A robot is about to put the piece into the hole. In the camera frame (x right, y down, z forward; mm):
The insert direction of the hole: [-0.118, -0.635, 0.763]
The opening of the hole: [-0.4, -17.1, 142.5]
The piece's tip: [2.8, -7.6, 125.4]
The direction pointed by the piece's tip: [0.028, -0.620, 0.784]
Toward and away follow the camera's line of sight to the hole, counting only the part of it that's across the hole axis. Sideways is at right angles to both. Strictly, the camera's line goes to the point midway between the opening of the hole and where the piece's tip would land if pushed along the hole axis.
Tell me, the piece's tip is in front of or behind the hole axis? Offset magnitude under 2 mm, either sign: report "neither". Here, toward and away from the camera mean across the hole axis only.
In front
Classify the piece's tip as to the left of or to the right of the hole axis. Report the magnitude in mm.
1.6 mm right
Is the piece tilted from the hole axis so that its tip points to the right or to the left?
Right
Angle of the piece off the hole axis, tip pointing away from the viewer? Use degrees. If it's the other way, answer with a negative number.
3.0
